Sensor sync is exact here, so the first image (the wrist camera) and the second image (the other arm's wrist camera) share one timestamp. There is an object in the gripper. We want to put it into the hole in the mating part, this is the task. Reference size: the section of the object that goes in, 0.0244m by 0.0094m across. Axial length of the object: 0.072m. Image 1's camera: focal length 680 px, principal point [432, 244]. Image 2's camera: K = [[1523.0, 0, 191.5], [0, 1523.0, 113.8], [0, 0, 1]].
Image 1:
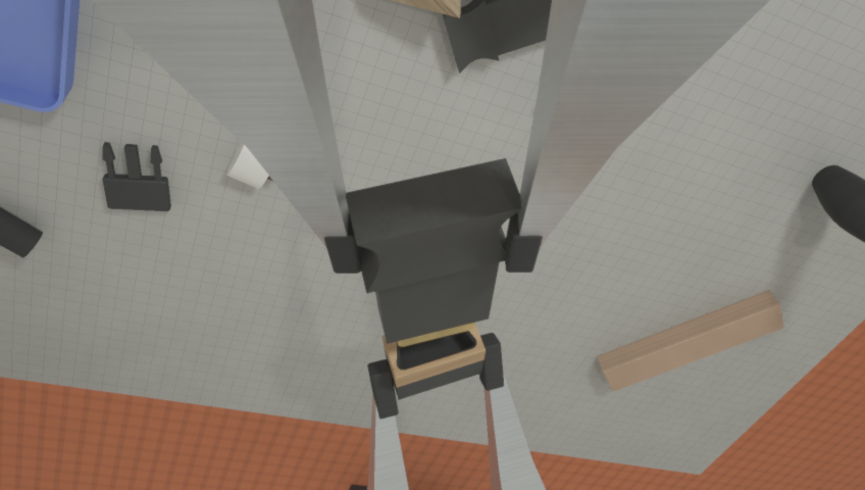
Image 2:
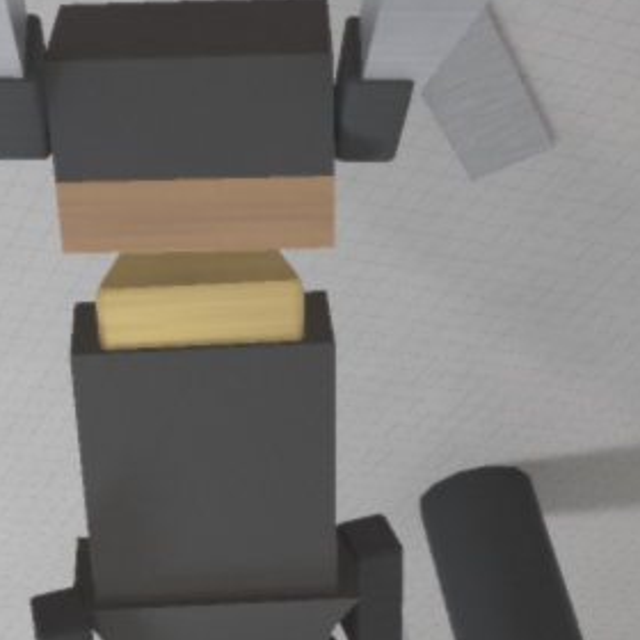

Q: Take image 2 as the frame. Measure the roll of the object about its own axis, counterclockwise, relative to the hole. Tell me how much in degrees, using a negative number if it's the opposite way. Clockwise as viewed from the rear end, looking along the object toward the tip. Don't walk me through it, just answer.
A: -3.4
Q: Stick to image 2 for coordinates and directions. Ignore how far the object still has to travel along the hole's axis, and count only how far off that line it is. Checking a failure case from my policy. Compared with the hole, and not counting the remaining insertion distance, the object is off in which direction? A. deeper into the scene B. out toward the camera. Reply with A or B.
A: A
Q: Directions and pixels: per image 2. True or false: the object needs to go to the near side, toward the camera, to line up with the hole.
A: True
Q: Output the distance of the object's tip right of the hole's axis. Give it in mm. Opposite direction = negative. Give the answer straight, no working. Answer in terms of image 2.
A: -0.6
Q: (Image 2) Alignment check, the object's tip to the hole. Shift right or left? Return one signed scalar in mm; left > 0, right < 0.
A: -0.6
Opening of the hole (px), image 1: [433, 342]
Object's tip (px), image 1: [433, 325]
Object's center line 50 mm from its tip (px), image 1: [433, 248]
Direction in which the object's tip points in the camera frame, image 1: [0.00, 0.49, 0.87]
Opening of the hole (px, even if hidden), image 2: [200, 217]
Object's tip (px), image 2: [198, 264]
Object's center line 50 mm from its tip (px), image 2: [215, 578]
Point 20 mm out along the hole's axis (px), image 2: [209, 359]
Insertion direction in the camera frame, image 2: [-0.05, -0.89, -0.45]
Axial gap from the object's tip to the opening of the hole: 7.9 mm
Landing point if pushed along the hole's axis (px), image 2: [194, 206]
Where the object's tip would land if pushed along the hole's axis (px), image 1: [433, 334]
